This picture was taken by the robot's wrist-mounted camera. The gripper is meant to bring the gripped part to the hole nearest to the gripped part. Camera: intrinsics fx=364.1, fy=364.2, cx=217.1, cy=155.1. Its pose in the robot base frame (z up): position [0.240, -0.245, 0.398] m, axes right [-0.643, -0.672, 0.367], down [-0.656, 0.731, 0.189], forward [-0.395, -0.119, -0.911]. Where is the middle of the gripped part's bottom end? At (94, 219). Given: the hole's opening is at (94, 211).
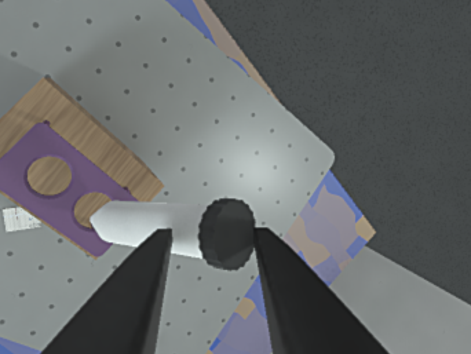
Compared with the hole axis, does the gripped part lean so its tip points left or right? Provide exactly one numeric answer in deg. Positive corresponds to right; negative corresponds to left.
-29.6
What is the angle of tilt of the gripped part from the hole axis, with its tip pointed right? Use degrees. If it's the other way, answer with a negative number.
-29.6
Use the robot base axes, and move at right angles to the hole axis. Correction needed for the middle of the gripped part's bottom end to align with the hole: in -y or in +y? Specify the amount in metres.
0.0011 m -y
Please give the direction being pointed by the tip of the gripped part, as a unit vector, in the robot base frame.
[0.20, 0.47, -0.86]
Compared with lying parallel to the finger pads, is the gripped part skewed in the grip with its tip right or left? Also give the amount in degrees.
48.7° left
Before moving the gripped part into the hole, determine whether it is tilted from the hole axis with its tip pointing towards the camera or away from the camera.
Away
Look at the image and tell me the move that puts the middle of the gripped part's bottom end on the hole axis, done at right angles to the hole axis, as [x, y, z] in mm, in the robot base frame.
[-0.1, -1.1, 0.0]
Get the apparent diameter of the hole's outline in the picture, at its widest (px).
41
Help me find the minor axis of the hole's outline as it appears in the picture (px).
36
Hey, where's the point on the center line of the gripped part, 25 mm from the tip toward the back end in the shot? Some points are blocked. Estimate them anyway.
(117, 221)
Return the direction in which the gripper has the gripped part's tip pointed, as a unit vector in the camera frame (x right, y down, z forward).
[-0.76, 0.05, 0.65]
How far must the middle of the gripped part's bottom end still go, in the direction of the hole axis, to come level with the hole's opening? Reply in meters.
Unclear from this far: roughly 0.0080 to 0.0350 m. A closer look would help.
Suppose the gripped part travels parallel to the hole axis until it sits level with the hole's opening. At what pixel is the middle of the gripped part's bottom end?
(93, 212)
